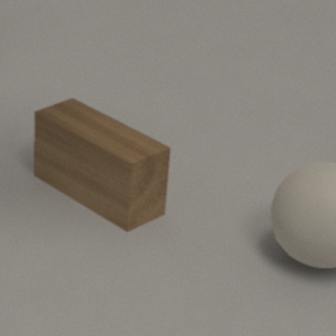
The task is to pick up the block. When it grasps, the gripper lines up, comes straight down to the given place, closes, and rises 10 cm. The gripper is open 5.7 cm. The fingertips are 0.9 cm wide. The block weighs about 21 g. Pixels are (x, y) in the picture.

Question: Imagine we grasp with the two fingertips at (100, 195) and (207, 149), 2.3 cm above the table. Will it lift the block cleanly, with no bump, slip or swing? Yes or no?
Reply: Yes
